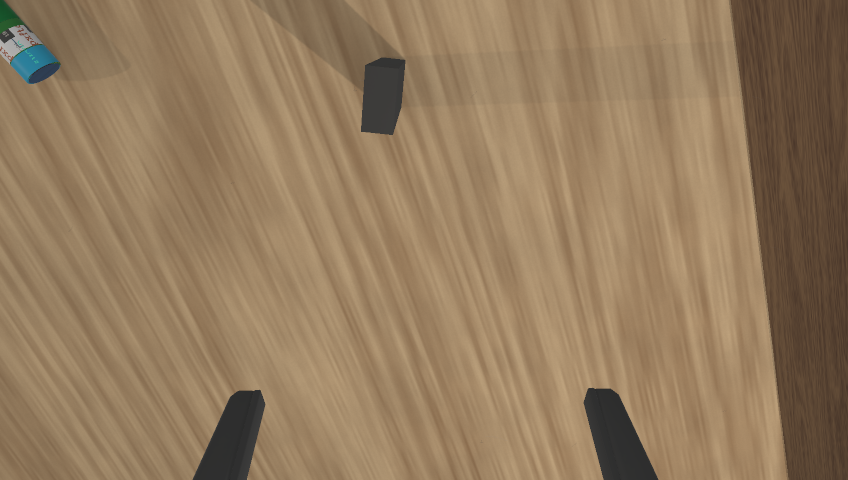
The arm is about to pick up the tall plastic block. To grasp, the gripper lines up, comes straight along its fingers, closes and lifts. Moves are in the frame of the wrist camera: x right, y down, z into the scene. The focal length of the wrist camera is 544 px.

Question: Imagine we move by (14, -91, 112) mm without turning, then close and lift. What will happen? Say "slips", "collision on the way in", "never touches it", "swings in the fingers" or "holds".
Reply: collision on the way in

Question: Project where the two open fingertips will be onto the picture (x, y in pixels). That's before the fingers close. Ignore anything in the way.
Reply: (374, 106) and (540, 105)

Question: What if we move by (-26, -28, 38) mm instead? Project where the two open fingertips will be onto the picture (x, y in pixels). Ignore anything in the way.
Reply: (213, 263) and (457, 262)

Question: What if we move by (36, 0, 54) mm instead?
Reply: (425, 347) and (647, 346)

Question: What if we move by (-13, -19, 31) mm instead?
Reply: (248, 296) and (504, 295)

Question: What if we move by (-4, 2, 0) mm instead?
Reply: (243, 406) and (565, 404)
